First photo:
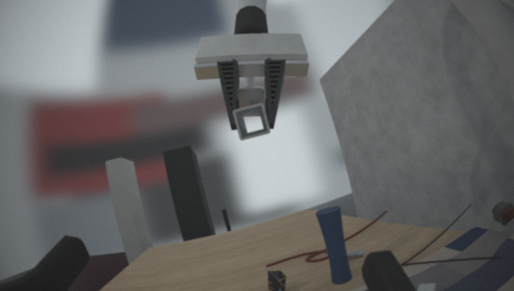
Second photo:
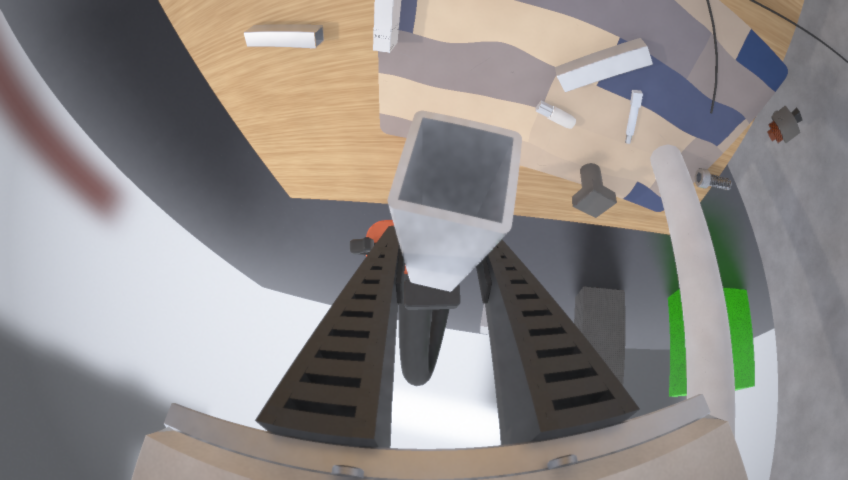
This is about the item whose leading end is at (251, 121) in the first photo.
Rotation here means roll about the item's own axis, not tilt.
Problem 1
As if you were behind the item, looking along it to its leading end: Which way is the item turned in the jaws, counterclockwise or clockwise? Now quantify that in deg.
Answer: Clockwise, 13 degrees

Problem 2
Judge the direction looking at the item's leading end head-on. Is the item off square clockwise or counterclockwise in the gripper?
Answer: Counterclockwise

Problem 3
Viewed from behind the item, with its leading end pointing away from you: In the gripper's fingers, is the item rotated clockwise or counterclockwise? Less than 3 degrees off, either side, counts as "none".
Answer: Clockwise

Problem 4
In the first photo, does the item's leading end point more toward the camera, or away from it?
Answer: Toward
